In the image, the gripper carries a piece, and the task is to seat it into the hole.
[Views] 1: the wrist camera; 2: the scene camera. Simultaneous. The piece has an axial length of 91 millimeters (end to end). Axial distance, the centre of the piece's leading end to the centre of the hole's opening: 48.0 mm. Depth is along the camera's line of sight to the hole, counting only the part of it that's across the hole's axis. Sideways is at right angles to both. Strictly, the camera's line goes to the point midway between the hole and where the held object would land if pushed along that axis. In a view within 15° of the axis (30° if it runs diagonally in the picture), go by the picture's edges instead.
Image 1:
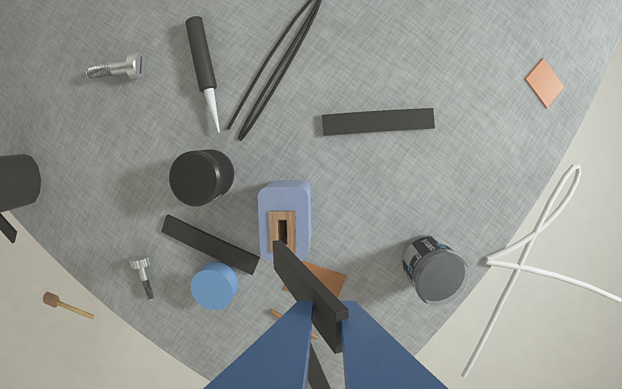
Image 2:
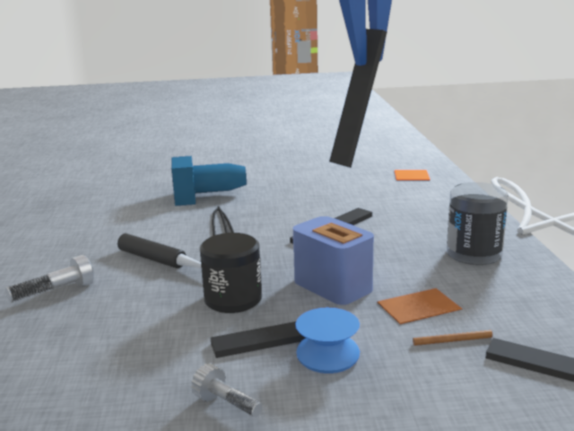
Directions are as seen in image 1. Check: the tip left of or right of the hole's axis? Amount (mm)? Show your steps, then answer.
Tip at x=277, y=254, hole at x=282, y=232
Gap along the axis ≈ 48.0 mm
Pushed straight in, it lands at x=286, y=232
Its miss has a component of 3.7 px right
Scale that way ≈ 1.42 px/mm
Offset = 3.7 / 1.42 = 2.6 mm
Answer: Right, 2.6 mm
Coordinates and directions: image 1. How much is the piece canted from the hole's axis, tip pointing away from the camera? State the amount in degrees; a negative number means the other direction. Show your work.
Tip at x=277, y=254
50 mm back along its center line: x=304, y=288
If it were straight, that would be at x=261, y=290
The difference has a component of 15.8 px towards the camera
At about 2.05 px/mm, that's 15.8 / 2.05 = 7.7 mm
Its tail end leans asin(7.7 / 50) = 9° that way, so its tip points away from the camera
Answer: 9
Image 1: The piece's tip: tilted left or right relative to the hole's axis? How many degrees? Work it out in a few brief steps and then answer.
Tip at x=277, y=254
50 mm back along its center line: x=304, y=288
If it were straight, that would be at x=261, y=290
The difference has a component of 37.9 px right
At about 2.28 px/mm, that's 37.9 / 2.28 = 16.6 mm
Its tail end leans asin(16.6 / 50) = 19° that way, so its tip points left
Answer: Left, 19 deg
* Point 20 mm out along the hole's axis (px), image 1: x=278, y=240
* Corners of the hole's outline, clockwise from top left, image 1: x=277, y=220, x=286, y=220, x=287, y=245, x=278, y=244
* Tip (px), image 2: x=339, y=165
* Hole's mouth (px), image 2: x=337, y=231
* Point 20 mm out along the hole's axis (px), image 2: x=337, y=205
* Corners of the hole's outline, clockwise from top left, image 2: x=324, y=229, x=331, y=227, x=349, y=234, x=343, y=236
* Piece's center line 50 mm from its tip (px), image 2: x=359, y=91
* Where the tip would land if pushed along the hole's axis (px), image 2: x=340, y=230
